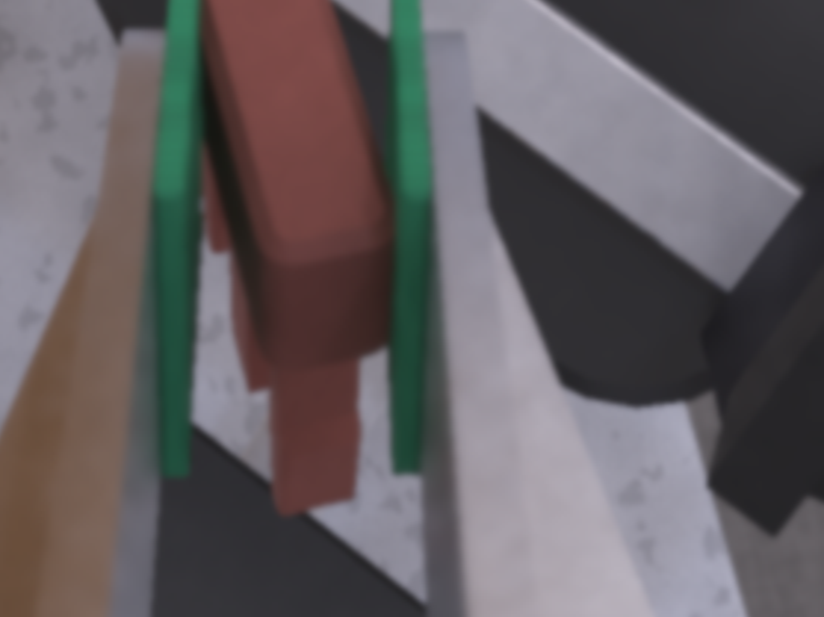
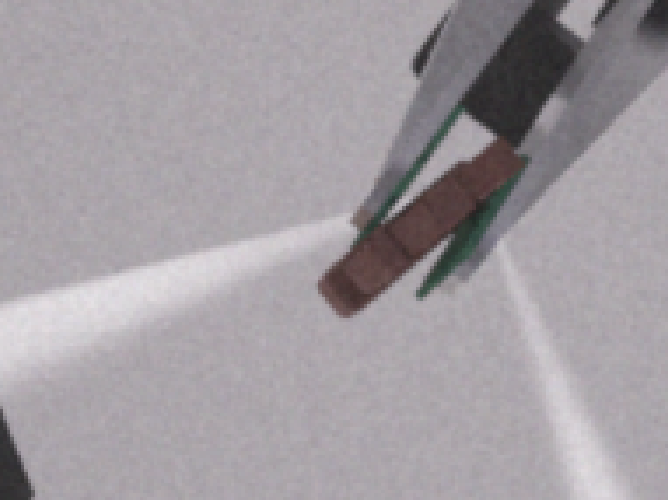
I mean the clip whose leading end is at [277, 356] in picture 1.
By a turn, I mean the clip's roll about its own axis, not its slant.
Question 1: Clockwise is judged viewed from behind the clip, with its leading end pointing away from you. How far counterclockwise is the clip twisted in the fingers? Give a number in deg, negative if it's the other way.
14
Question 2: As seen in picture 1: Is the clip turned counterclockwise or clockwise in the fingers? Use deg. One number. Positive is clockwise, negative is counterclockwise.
-14
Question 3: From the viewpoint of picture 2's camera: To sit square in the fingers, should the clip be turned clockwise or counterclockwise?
Counterclockwise
